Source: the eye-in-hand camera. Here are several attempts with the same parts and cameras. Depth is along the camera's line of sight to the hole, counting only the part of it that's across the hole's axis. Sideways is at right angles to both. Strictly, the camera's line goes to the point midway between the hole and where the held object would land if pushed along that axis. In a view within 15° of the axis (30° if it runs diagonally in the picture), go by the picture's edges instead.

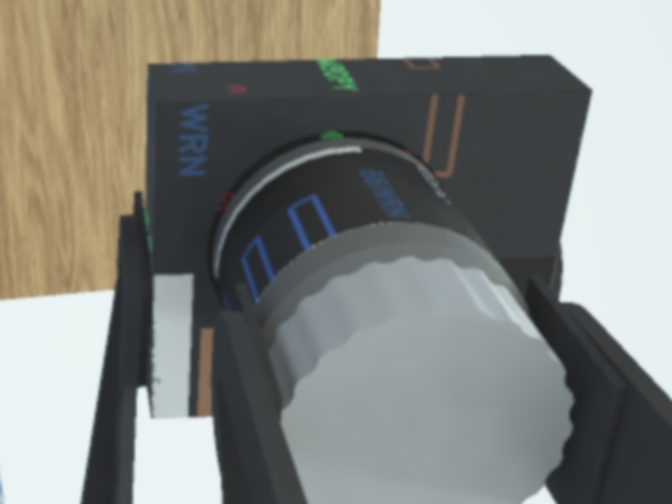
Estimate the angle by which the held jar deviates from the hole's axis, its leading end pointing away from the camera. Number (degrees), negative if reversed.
+1
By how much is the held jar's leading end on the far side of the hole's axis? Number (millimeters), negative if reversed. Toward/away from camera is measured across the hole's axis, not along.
-0.2
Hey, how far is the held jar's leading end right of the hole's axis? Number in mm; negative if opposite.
+0.2
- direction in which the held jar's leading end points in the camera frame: [-0.04, -0.51, 0.86]

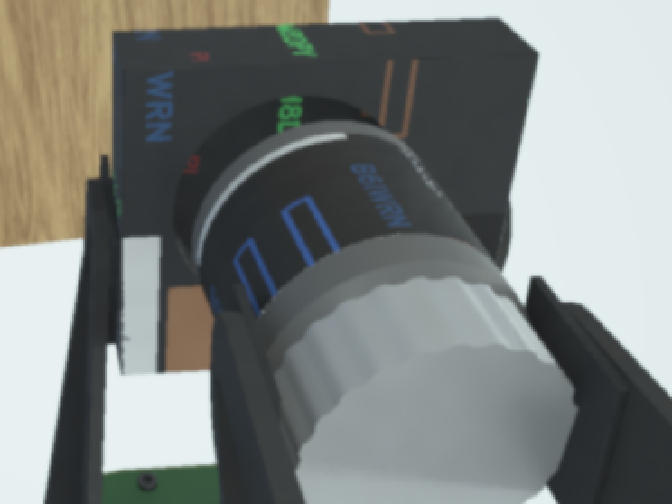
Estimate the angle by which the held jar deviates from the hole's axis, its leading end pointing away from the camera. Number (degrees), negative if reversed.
-7
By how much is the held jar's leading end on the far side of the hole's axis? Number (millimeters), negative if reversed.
-2.6
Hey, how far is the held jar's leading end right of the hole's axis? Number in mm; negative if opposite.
+1.3
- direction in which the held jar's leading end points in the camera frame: [-0.16, -0.62, 0.77]

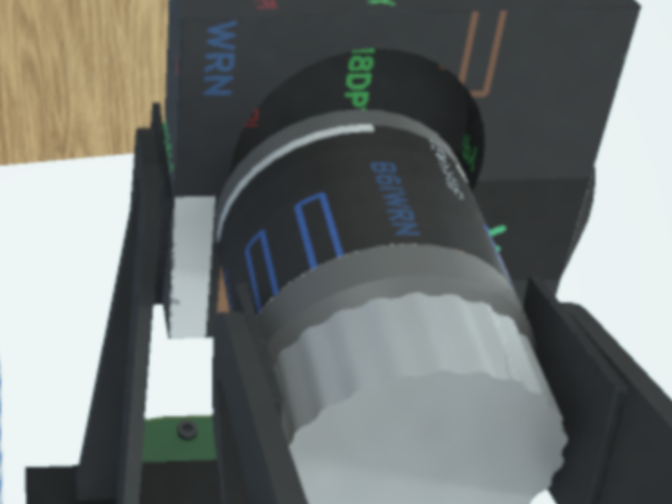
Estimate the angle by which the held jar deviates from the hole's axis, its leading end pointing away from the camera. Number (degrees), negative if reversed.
-6
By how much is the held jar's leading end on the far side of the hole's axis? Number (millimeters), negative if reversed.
+3.2
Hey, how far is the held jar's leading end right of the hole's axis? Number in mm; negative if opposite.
-4.8
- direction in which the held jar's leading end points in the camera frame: [-0.05, -0.70, 0.71]

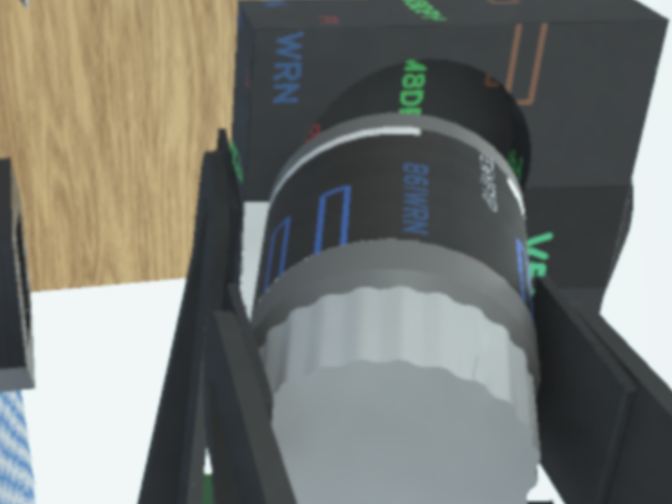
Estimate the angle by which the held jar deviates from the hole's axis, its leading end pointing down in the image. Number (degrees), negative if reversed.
-12
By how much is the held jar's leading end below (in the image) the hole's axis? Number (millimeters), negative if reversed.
-0.2
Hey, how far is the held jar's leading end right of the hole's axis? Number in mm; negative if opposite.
-6.9
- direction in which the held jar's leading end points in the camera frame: [0.20, -0.67, 0.72]

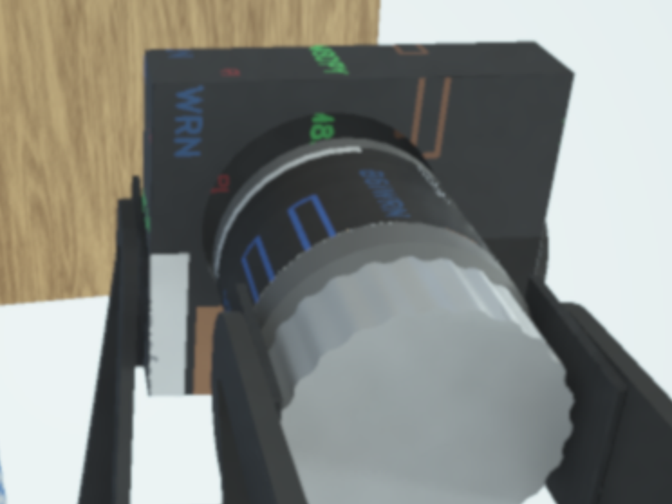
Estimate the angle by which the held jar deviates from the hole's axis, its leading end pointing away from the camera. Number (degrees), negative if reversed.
0
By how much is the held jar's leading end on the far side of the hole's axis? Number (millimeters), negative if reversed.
0.0
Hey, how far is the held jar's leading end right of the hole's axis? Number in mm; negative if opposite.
0.0
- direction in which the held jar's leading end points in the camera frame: [-0.04, -0.51, 0.86]

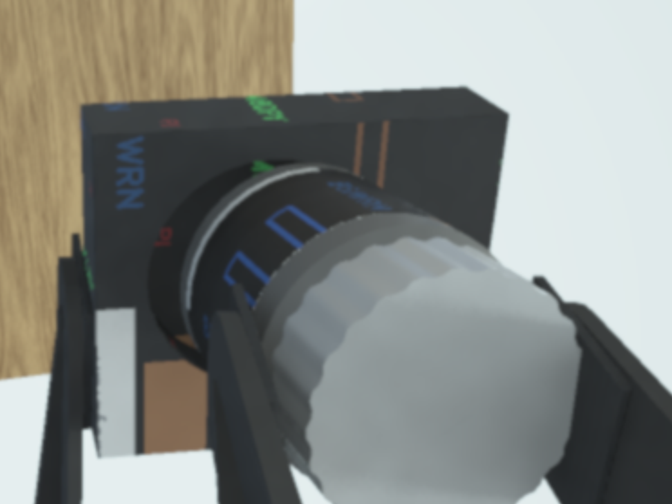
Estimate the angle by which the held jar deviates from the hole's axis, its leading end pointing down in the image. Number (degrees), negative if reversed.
+5
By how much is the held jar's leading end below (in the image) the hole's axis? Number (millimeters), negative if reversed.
-0.7
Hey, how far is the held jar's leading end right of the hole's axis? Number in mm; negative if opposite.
+3.1
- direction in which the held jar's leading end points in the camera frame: [-0.21, -0.35, 0.91]

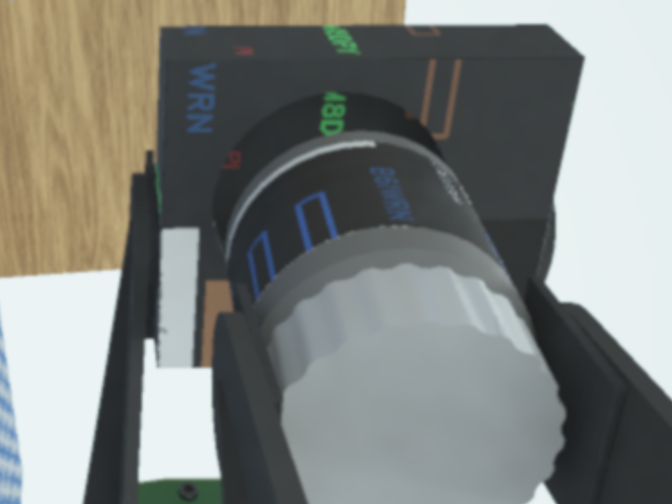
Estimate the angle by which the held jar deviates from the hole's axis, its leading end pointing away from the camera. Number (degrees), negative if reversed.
-1
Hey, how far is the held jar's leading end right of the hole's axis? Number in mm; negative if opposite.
+0.2
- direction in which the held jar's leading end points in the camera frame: [0.02, -0.55, 0.83]

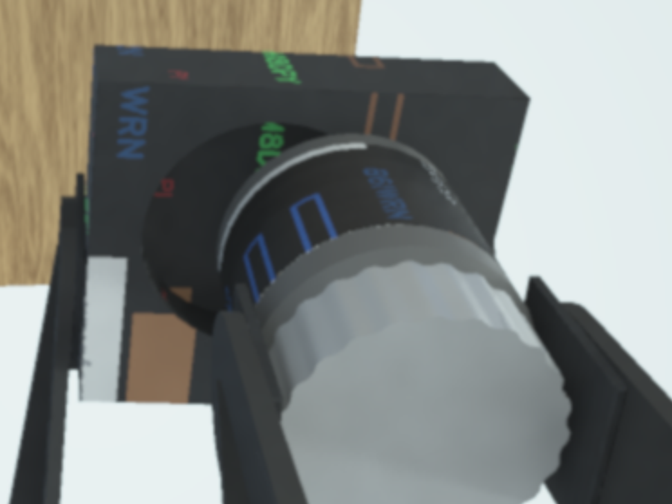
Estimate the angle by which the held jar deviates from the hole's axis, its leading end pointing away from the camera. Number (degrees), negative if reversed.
-1
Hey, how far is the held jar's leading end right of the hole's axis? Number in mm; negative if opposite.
+9.4
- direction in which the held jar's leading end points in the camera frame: [-0.02, -0.53, 0.84]
